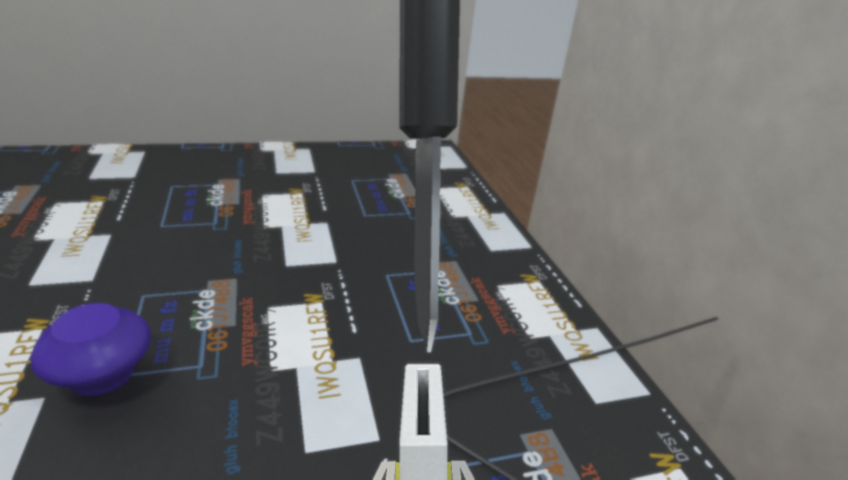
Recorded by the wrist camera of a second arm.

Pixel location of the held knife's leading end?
(424, 337)
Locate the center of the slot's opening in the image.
(423, 397)
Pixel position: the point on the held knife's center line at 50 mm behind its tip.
(427, 70)
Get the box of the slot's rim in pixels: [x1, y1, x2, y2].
[416, 368, 430, 434]
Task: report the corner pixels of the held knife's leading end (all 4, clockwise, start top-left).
(418, 325), (421, 325), (430, 351), (427, 352)
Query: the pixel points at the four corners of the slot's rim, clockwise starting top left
(417, 368), (428, 368), (430, 434), (416, 434)
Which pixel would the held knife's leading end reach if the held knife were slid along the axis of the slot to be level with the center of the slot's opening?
(424, 390)
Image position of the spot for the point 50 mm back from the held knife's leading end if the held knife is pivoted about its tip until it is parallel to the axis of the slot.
(423, 71)
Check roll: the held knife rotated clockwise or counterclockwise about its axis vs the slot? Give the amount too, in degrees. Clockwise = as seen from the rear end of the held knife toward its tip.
Counterclockwise, 6.6°
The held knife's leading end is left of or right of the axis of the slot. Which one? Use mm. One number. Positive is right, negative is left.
0
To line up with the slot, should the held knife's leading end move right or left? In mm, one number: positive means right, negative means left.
0
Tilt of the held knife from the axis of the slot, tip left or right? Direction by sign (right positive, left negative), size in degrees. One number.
-1.0
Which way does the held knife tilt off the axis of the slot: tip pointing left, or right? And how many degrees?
Left, 1.0°
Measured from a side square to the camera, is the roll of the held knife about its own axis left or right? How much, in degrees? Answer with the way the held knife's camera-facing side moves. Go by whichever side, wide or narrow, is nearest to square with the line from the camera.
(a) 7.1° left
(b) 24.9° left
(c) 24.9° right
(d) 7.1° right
d
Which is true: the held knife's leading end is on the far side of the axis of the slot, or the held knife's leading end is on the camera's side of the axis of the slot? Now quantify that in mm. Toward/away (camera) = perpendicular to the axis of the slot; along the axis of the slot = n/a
Far side, 3 mm
